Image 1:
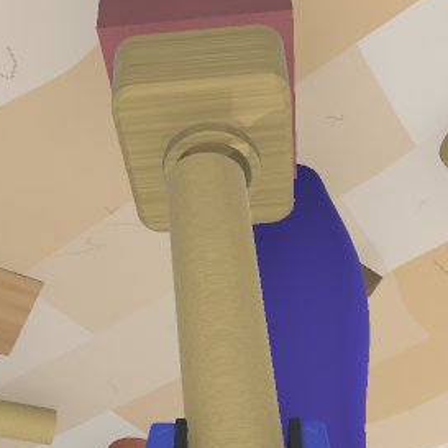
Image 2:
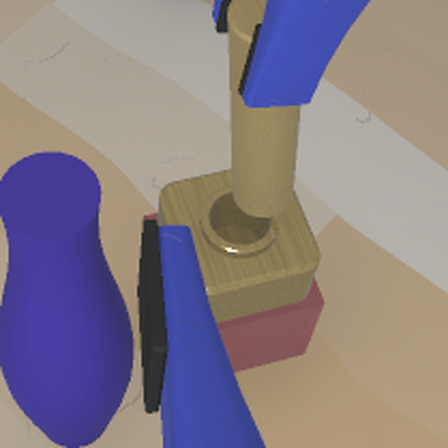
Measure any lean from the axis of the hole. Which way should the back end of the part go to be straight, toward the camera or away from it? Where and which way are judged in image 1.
Toward the camera, by 6.9°.
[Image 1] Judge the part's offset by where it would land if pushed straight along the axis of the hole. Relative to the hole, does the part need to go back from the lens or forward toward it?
Back from the lens, 5.3 mm.
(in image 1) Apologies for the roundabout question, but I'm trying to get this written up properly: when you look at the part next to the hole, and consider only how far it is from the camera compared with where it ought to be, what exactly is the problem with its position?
It's too close to the camera
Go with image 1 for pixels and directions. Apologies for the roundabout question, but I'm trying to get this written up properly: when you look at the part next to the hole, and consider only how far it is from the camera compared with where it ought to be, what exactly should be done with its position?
Move it farther from the camera
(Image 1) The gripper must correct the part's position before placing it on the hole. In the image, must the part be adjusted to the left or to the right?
To the right
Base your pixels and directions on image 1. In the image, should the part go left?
No
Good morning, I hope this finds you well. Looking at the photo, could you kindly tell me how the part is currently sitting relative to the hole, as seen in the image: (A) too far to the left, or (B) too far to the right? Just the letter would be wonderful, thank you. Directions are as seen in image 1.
A
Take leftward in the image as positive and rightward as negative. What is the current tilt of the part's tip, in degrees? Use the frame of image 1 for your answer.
3.0°
